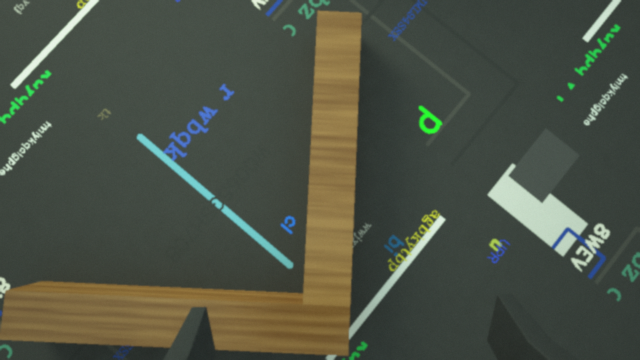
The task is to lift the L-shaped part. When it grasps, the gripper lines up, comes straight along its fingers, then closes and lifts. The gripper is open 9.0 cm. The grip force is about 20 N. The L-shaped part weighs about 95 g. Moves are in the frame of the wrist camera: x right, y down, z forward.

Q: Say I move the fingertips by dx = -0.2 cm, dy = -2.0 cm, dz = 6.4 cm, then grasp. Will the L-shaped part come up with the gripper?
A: Yes
